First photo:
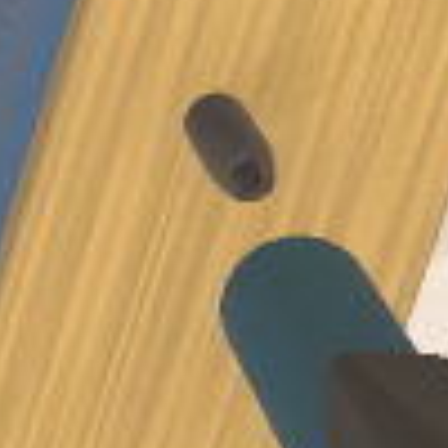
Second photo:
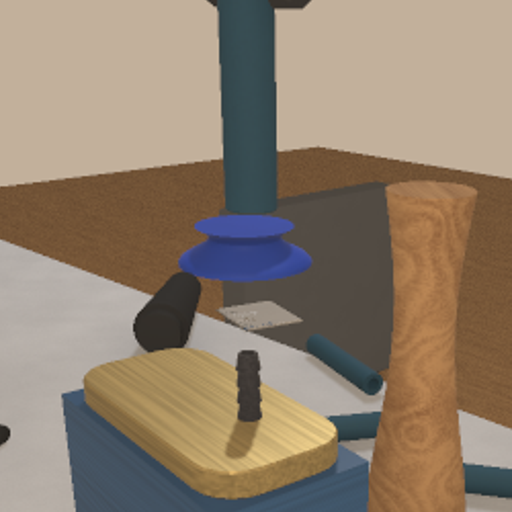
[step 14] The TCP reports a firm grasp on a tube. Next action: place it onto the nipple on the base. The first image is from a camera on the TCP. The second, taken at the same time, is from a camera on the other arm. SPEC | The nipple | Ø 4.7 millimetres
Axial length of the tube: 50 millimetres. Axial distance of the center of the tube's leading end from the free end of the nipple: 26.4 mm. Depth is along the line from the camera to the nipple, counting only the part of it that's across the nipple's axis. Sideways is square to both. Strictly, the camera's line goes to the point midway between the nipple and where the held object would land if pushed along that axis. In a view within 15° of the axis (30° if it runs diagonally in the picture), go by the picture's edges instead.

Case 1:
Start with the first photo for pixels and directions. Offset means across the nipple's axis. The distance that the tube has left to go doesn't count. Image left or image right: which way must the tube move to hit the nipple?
Image right

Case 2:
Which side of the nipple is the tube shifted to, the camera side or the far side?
The camera side, 1.1 mm.

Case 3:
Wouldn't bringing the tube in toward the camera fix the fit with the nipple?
No
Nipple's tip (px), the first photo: (249, 176)
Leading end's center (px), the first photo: (295, 305)
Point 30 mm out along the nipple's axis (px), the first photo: (341, 328)
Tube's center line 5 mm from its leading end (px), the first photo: (312, 334)
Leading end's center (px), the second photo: (251, 209)
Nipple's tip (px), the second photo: (247, 353)
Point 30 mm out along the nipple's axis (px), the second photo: (242, 189)
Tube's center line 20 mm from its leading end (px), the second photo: (248, 88)
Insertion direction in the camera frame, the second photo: [-0.03, 0.92, 0.39]
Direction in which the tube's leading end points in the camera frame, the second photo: [-0.03, 0.92, 0.39]
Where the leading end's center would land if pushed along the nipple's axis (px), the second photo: (255, 350)
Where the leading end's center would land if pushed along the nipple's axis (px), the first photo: (220, 175)

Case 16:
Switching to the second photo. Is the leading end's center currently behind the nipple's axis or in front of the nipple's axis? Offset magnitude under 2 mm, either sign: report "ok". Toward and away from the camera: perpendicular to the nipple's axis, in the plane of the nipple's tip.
ok

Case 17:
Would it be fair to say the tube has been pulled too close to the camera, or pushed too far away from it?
pushed
